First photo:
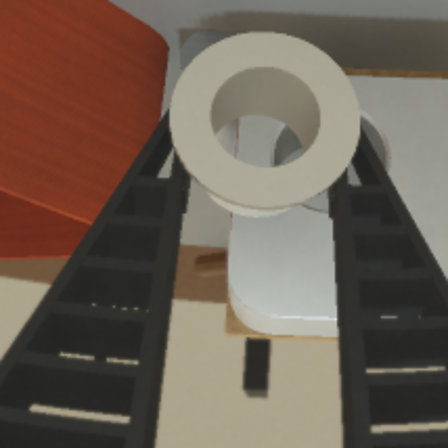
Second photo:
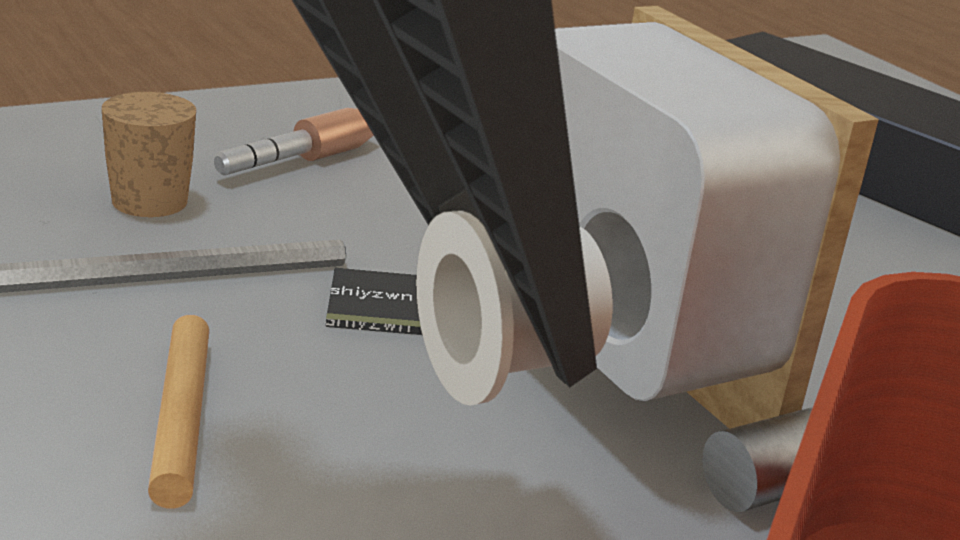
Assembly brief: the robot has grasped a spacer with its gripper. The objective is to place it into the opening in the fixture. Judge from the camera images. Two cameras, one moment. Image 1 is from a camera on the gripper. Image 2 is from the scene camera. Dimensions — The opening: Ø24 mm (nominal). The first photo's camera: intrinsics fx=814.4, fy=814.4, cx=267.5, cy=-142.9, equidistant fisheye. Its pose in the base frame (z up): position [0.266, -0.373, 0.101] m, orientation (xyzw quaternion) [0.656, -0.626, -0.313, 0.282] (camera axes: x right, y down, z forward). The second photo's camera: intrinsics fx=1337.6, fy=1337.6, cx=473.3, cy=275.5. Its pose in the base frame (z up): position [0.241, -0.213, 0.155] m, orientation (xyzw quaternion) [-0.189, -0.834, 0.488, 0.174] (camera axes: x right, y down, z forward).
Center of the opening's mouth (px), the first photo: [330, 155]
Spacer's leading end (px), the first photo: [256, 158]
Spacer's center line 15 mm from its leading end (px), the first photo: [262, 130]
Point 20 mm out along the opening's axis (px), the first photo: [340, 121]
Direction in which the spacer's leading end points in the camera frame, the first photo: [-0.08, 0.64, 0.77]
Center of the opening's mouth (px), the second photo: [609, 276]
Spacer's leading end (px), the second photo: [575, 292]
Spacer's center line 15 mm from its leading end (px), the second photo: [495, 303]
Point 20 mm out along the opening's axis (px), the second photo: [517, 292]
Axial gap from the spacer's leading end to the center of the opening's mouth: 18.9 mm
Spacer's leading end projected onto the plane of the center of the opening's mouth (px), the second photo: [665, 275]
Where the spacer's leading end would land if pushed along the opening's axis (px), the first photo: [256, 187]
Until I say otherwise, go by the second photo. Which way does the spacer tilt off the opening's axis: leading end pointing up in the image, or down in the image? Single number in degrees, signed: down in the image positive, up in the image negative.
1.9
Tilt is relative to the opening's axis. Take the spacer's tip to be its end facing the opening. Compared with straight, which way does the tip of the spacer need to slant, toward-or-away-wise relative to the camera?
Away from the camera
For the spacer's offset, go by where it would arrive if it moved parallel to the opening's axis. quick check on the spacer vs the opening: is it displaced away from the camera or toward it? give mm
toward the camera, 17.1 mm
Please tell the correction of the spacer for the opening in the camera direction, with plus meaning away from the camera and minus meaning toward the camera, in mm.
+17.1 mm
